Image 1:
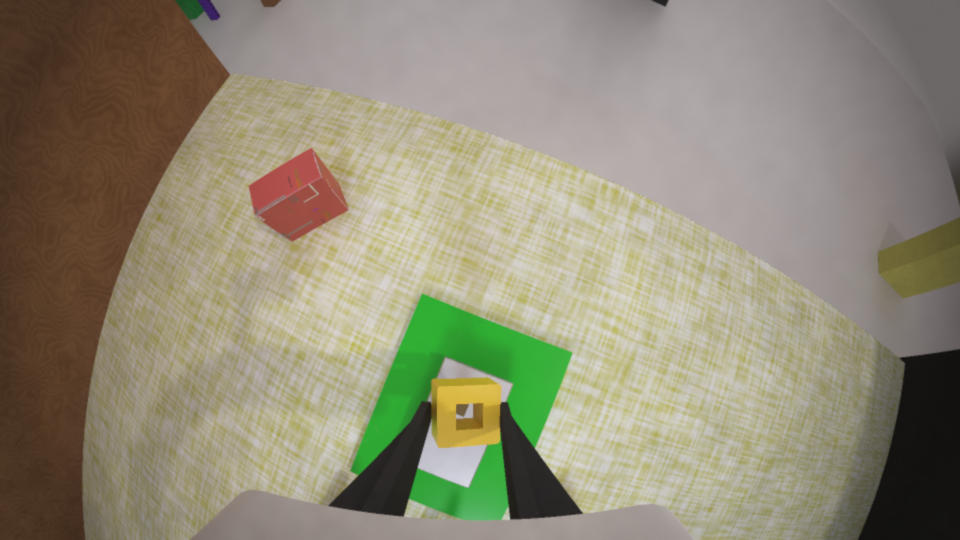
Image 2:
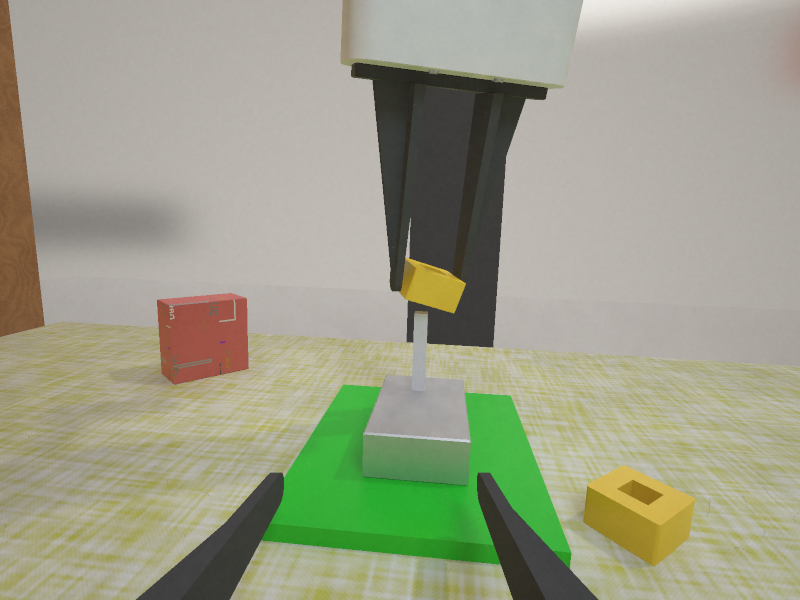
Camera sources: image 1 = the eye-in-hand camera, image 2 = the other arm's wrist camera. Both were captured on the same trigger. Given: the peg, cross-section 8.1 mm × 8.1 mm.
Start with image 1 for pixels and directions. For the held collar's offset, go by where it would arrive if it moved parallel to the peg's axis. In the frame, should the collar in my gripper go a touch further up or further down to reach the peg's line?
down
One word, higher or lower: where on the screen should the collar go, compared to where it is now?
lower
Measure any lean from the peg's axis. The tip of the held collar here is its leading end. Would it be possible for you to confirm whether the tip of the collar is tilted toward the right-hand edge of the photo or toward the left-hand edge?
It is tilted toward the left-hand edge.
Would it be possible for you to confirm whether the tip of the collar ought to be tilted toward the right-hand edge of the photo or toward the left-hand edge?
It ought to be tilted toward the right-hand edge.
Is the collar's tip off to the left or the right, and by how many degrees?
The left, 17°
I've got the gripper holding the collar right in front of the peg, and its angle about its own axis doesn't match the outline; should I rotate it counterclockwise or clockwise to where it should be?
Rotate it 22° clockwise.
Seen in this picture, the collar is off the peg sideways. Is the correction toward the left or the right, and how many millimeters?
Toward the left, 0.9 mm
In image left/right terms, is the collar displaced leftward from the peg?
No
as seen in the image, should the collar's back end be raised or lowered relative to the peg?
it should be raised.
